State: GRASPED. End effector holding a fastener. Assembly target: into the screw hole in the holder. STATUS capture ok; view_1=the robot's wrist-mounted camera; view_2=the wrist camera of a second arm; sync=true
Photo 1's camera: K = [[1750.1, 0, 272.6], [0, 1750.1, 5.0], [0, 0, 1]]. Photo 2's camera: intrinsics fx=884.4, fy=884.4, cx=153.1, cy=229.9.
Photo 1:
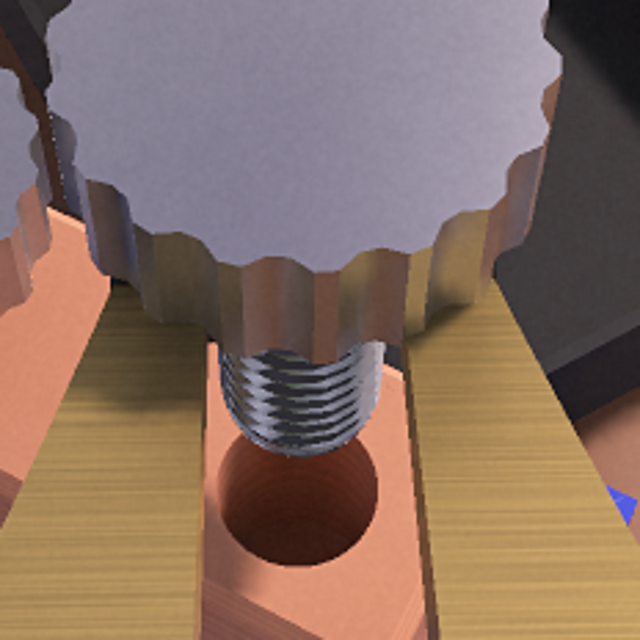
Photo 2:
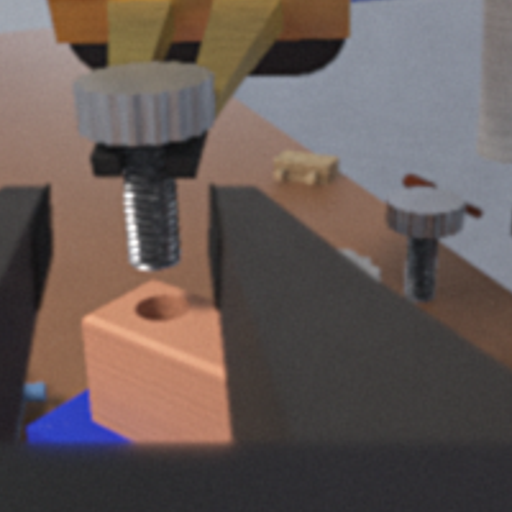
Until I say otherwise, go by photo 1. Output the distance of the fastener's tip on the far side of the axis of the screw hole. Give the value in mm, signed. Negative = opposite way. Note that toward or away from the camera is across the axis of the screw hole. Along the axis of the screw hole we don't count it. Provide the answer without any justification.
3.1
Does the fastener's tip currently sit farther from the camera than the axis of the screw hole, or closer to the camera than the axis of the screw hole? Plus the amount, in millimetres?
3.1 mm farther
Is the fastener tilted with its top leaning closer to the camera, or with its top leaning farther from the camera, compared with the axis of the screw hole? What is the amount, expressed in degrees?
0.0 deg
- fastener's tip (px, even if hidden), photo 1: [300, 385]
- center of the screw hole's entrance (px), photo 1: [297, 487]
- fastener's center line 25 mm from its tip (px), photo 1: [301, 255]
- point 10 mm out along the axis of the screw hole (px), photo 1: [297, 446]
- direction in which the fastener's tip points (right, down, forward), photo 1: [0.01, 0.63, 0.78]
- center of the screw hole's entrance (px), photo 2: [162, 307]
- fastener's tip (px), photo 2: [155, 261]
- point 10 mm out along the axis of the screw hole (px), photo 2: [160, 278]
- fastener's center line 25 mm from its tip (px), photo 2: [150, 181]
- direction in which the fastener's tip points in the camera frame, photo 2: [0.06, 0.92, 0.39]
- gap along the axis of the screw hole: 17.2 mm
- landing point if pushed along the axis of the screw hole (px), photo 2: [158, 312]
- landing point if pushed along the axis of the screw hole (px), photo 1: [300, 459]
